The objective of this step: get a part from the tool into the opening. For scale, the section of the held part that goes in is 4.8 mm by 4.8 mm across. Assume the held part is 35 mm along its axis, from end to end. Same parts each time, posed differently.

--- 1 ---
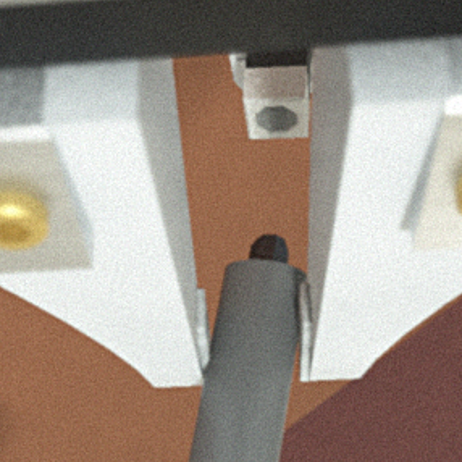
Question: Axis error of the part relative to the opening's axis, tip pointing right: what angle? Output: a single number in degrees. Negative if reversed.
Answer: 6

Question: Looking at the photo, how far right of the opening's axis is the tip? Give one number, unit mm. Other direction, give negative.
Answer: 0.4
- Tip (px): (271, 240)
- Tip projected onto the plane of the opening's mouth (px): (279, 112)
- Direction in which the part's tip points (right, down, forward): [0.19, -0.93, 0.32]

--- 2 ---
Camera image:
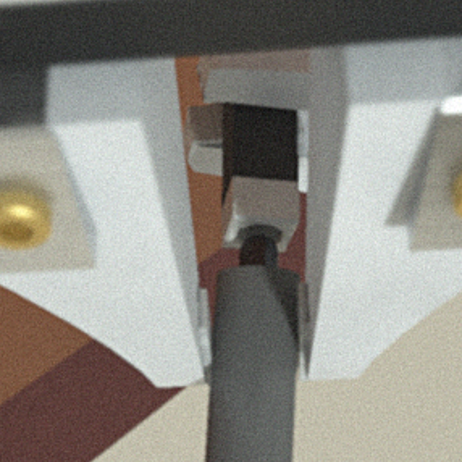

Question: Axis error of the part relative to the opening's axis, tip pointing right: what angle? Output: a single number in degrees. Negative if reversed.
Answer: 3

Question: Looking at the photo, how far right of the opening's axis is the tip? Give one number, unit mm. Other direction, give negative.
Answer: 0.1
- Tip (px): (259, 240)
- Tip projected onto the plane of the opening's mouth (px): (259, 235)
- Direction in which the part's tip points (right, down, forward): [0.07, -0.97, 0.21]

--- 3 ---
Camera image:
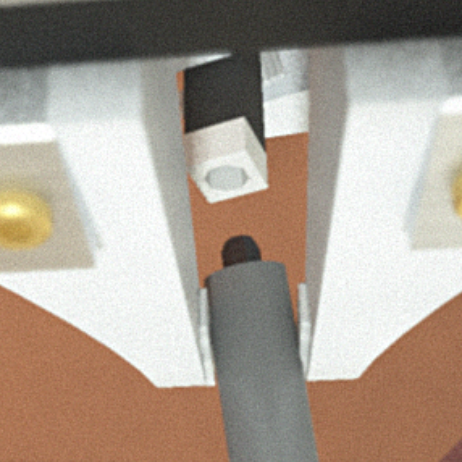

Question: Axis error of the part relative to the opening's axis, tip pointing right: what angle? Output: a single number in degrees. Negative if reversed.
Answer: -6

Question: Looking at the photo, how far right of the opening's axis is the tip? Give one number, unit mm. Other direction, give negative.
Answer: 1.3
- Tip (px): (239, 241)
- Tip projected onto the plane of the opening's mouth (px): (236, 184)
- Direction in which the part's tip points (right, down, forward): [-0.12, -0.95, 0.30]

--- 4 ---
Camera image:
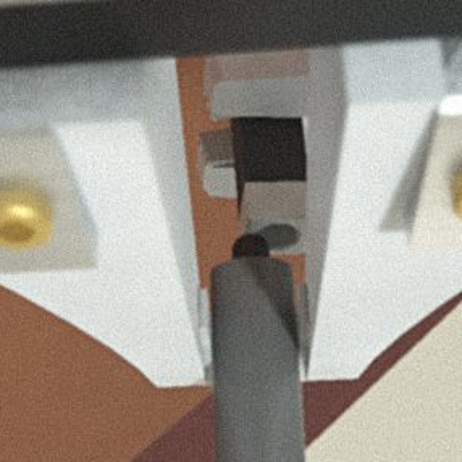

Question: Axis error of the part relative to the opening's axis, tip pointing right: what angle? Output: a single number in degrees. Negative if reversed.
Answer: 2

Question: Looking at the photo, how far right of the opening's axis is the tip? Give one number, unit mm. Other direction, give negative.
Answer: -3.6
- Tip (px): (250, 240)
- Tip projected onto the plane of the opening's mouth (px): (250, 239)
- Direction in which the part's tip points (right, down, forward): [-0.01, -0.91, 0.42]
